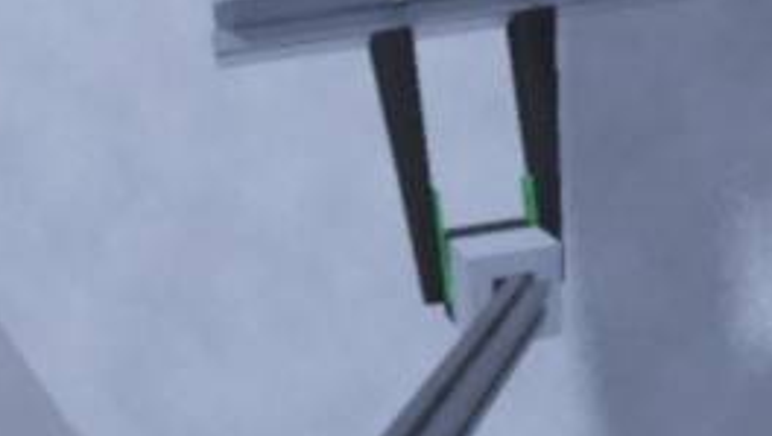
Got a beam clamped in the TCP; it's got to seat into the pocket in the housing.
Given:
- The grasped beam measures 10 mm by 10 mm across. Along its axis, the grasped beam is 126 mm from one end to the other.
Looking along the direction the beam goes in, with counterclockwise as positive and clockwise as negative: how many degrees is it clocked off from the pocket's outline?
-8°
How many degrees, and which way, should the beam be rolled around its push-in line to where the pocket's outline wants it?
8° counterclockwise.
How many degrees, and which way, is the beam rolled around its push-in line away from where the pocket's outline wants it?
8° clockwise.
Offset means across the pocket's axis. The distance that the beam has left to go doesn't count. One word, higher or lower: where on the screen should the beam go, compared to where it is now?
lower
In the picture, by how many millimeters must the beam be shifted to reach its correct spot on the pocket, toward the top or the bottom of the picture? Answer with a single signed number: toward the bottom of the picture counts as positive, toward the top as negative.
+3 mm
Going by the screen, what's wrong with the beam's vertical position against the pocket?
It's high
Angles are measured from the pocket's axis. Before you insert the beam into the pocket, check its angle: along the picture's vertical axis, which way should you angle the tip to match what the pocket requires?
Down
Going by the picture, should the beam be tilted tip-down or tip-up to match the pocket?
tip-down
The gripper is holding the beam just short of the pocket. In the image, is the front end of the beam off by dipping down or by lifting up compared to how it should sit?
up
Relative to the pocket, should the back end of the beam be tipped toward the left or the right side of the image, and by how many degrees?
Toward the right side, 30 degrees
